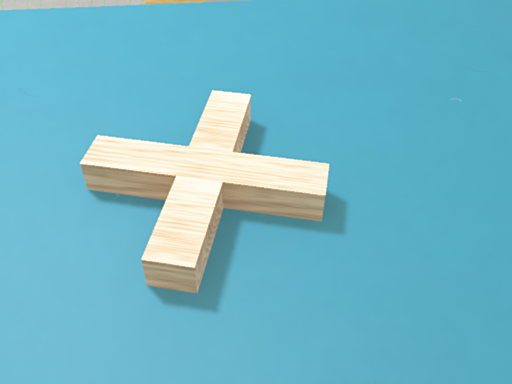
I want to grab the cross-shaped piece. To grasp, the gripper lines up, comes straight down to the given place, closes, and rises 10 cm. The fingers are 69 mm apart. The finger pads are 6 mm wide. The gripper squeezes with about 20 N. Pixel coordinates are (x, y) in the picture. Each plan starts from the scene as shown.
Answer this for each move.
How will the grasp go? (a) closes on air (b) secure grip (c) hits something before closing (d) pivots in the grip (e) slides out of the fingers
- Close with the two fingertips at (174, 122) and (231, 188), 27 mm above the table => a
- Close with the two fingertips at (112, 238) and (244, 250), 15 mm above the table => b
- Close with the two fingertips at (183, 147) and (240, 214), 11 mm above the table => b
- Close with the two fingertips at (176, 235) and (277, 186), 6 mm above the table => c
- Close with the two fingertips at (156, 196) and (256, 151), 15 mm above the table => b
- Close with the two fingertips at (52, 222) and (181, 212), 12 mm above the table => c
